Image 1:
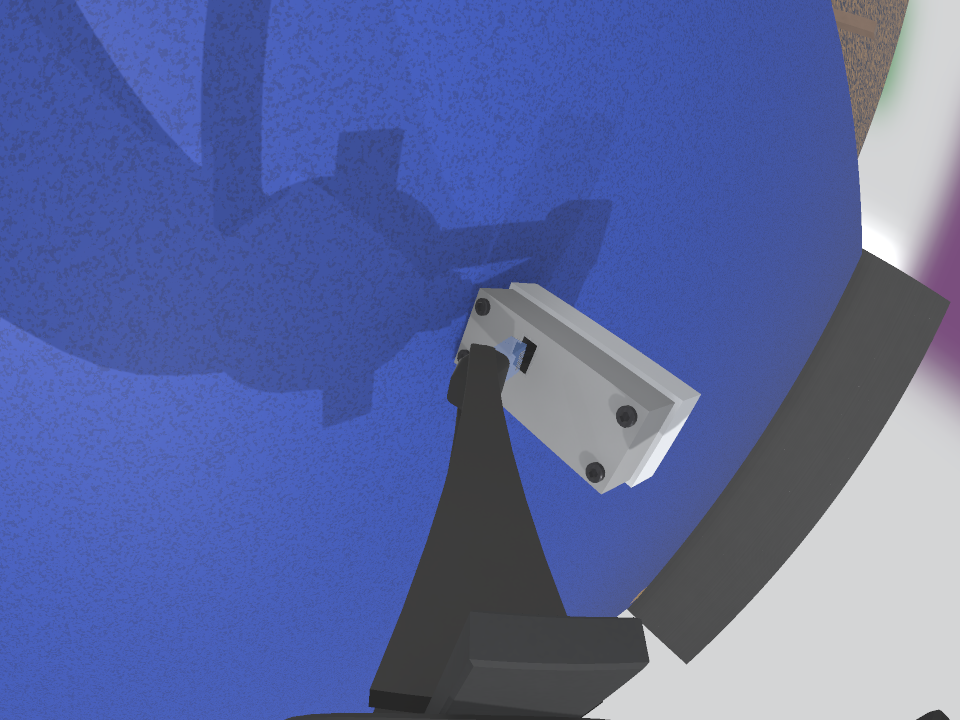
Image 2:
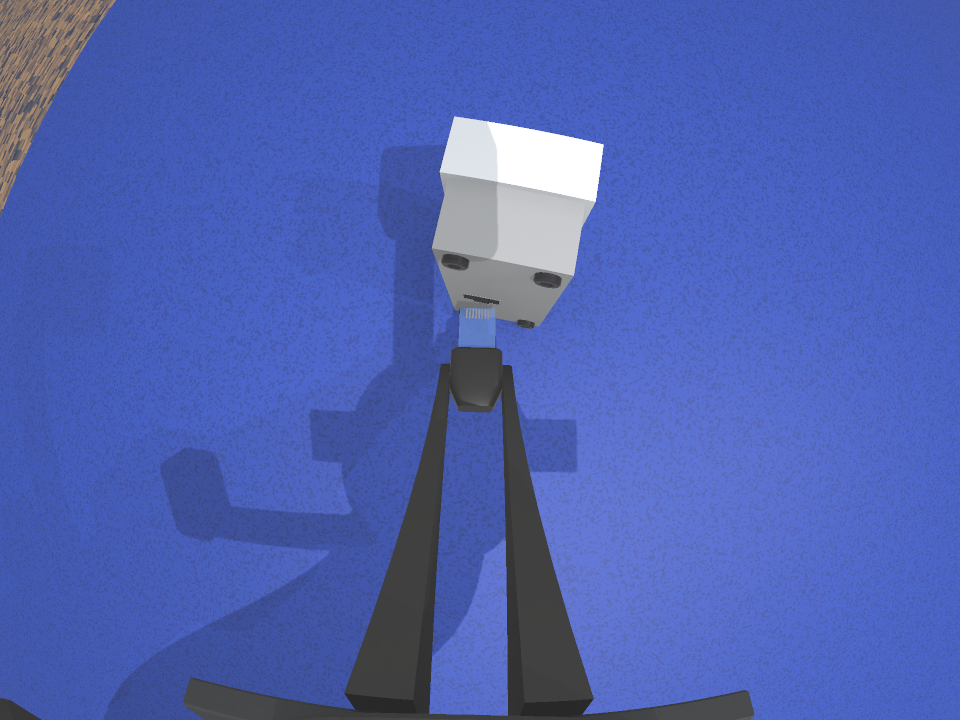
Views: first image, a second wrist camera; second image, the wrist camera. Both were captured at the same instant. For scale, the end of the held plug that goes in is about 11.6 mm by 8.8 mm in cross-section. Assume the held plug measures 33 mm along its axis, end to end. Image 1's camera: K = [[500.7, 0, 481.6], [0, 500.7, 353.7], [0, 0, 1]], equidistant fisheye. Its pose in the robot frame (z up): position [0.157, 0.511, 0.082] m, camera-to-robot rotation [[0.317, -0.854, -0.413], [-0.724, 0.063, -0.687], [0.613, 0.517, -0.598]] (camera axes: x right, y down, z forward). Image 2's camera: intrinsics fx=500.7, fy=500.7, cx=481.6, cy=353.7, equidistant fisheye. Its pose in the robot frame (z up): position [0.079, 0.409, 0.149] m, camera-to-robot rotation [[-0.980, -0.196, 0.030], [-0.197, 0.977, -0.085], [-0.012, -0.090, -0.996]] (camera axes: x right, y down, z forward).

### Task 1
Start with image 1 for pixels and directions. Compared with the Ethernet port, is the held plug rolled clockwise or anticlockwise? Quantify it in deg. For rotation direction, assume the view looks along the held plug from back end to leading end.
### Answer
0 deg
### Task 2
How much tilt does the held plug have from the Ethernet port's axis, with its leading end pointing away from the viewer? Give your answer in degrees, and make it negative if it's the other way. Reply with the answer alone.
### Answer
+8
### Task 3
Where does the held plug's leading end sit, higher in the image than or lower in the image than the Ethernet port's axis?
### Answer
Higher
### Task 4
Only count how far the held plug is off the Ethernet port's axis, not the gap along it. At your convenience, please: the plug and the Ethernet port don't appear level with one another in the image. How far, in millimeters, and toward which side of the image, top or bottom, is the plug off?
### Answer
Toward the top, 1 mm
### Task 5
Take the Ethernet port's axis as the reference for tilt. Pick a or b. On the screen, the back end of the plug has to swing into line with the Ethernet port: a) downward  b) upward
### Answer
b
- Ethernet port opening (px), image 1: (524, 355)
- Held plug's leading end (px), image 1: (515, 353)
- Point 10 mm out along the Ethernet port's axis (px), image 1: (505, 357)
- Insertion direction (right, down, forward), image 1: [0.72, -0.06, 0.69]
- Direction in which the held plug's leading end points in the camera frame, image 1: [0.56, -0.36, 0.75]
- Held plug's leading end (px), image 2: (477, 312)
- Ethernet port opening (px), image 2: (481, 299)
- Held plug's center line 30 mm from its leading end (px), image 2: (475, 398)
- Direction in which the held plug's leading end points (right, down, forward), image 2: [0.02, -0.93, 0.37]
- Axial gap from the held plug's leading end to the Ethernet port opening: 4 mm
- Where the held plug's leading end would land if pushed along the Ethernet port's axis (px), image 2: (480, 299)
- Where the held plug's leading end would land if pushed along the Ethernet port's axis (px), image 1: (523, 353)
